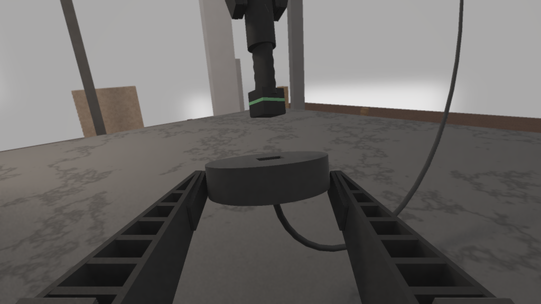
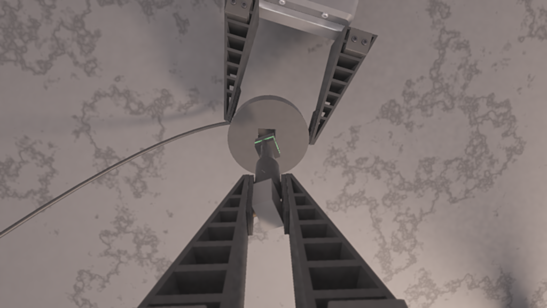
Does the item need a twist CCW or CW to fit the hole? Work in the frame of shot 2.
It needs a 24° twist CW.
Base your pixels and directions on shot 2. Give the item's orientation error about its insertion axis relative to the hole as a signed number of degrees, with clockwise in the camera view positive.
-24°
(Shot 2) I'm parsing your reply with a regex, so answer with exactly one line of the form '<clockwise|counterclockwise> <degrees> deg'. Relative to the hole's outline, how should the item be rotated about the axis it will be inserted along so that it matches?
clockwise 24 deg
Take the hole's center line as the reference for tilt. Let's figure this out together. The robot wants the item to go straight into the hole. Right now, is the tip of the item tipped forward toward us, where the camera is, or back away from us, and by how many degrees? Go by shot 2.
Forward toward us, 3 degrees.
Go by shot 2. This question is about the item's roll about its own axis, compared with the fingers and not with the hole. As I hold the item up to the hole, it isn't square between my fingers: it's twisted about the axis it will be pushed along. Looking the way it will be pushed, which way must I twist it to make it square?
Clockwise
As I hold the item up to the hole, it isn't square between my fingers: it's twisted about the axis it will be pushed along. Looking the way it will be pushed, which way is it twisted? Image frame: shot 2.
Counterclockwise
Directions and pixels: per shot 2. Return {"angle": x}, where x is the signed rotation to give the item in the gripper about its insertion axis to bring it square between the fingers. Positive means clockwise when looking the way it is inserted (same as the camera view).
{"angle": 19}
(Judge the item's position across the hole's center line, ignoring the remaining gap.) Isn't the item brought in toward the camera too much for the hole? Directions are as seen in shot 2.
Yes
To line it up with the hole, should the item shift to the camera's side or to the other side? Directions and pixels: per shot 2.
the other side
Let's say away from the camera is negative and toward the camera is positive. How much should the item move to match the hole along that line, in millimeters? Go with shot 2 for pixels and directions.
-3 mm
